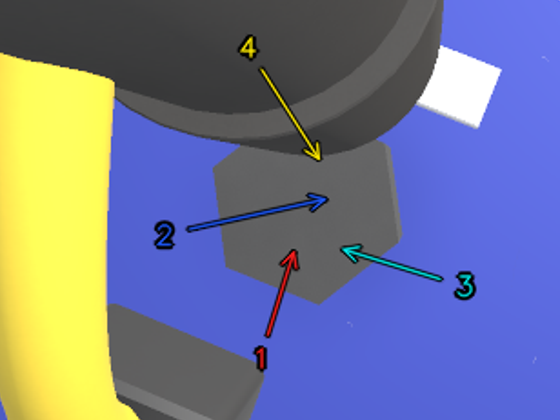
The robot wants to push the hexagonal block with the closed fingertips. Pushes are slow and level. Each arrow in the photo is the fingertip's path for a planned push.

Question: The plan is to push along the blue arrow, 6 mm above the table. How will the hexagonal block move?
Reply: It slides along with almost no turn.
